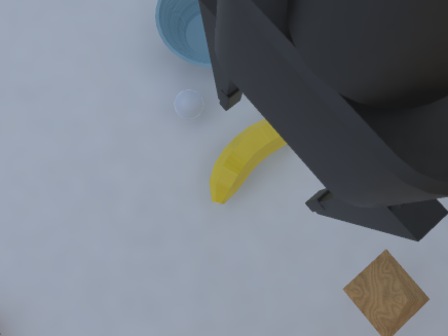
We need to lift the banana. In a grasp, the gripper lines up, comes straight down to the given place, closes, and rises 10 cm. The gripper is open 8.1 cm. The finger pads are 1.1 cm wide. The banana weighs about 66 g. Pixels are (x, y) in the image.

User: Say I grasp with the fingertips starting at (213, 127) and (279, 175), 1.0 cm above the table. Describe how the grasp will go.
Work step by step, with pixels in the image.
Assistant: Way in: clear.
The fingers overlap it by 2.0 cm from their tips.
Width at the pads: 3.6 cm
Once gripped, the pads press on it about 10° from head-on.
Weight: about 66 g
Center of mass: (250, 152), 0.4 cm horizontally from the middle of where it's gripped
The pads can hold that.
Answer: It's held firmly, and lifts cleanly.
